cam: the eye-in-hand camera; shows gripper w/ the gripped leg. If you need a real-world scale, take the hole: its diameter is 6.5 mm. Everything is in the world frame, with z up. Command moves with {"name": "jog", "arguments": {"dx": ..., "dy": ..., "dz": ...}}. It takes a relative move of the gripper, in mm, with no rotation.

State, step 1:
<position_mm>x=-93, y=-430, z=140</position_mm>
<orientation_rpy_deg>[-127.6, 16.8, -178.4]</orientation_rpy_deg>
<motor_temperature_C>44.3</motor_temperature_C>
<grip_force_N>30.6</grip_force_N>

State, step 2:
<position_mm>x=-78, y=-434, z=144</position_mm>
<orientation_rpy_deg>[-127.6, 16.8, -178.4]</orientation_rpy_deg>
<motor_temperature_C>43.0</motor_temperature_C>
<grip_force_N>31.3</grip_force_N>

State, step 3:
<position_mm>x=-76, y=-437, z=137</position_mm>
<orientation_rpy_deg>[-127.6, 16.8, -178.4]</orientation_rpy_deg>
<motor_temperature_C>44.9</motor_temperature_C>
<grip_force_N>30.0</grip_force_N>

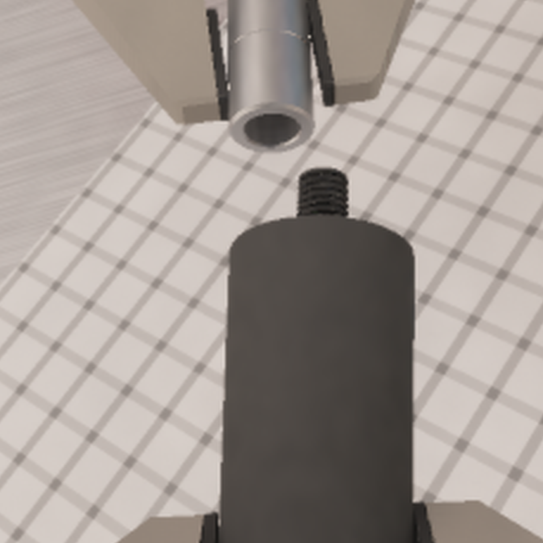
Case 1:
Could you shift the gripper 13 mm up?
{"name": "jog", "arguments": {"dx": 0, "dy": 0, "dz": 13}}
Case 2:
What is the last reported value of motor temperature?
44.9 C
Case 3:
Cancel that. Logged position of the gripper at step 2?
x=-78, y=-434, z=144
